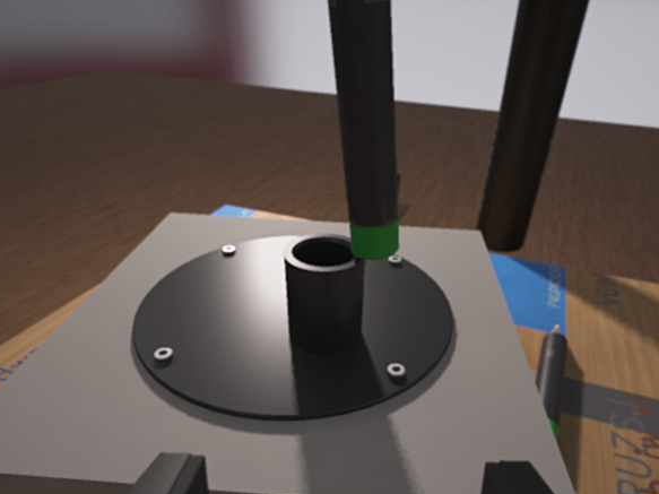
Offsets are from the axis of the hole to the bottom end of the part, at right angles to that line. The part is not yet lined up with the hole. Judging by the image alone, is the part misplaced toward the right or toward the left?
Toward the right

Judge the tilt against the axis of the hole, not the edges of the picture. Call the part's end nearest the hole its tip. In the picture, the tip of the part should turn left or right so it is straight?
left

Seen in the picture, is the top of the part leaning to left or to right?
left
